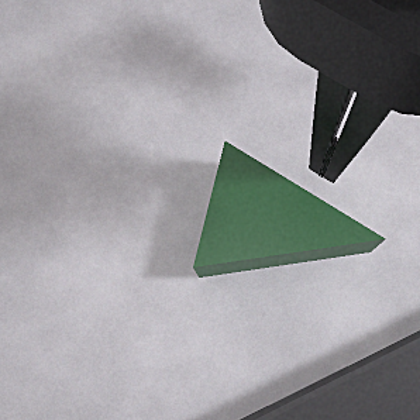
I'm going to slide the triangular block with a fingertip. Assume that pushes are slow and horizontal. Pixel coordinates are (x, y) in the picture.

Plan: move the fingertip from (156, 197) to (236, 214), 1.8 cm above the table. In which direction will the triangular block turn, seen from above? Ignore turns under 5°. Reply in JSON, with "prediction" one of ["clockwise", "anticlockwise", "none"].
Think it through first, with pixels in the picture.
In the picture, it goes mostly right.
The center of mass is at (266, 222).
The push's line passes through the center of mass.
Pushing right, through the center of mass, slides it with almost no turn.
Answer: {"prediction": "none"}
